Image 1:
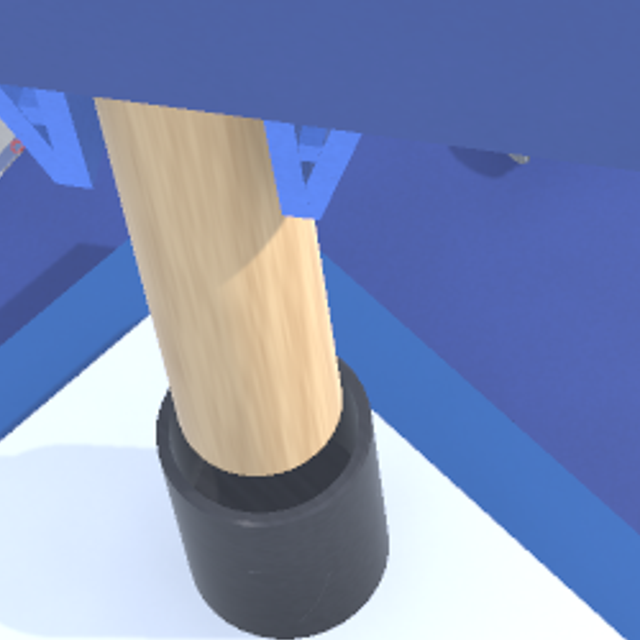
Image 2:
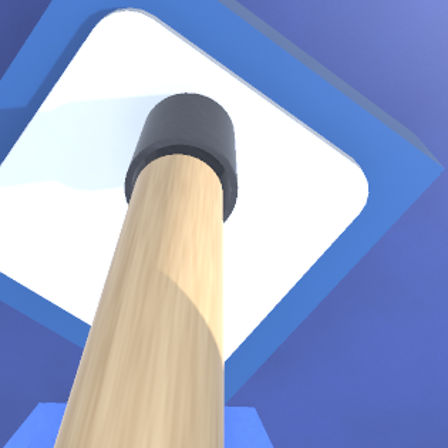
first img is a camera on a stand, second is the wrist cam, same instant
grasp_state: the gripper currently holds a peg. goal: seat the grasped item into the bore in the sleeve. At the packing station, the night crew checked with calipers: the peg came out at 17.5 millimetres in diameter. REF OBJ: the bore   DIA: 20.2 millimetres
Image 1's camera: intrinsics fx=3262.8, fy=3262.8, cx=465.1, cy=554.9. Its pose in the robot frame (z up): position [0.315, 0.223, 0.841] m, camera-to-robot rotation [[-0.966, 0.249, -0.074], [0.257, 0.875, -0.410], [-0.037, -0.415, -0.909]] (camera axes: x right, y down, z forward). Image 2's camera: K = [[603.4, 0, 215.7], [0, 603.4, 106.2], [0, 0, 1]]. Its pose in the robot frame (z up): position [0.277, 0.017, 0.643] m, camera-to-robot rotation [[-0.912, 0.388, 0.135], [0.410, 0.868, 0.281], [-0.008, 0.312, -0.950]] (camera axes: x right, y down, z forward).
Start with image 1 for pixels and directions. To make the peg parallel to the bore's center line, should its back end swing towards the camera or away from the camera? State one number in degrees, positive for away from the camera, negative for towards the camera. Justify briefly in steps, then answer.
If it were straight, the peg would be seen about 28° from end-on
It's seen about 28° from end-on
Its back end leans 28 - 28 = 0°
=> 0
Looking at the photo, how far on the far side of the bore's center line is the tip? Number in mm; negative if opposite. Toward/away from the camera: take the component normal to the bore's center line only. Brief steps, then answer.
Image 1: tip at x=259, y=401, bore at x=263, y=426
Image 2: tip at x=178, y=195, bore at x=181, y=190
Let g be the gap along the axis, d the offset away from image 1's camera, and s the offset to the right in image 1
s ≈ 0.1 mm
In image 1 it looks 2.7 mm out along the axis: 0.46 g + 0.89 d = 2.7
In image 2 it looks 0.9 mm out along the axis: 0.44 g - 0.78 d - 0.44 s = 0.9
Solving: g = 3.9 mm, d = 1.0 mm
=> 1.0
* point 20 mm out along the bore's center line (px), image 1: x=245, y=337
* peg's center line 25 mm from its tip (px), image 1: x=235, y=285
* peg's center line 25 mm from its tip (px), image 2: x=167, y=268
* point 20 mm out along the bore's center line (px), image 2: x=173, y=242
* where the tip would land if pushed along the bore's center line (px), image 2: x=179, y=186
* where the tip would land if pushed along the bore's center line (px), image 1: x=263, y=418
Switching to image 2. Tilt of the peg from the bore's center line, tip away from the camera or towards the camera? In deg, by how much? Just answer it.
0 degrees
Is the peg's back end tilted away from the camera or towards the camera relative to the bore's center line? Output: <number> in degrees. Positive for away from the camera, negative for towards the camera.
0
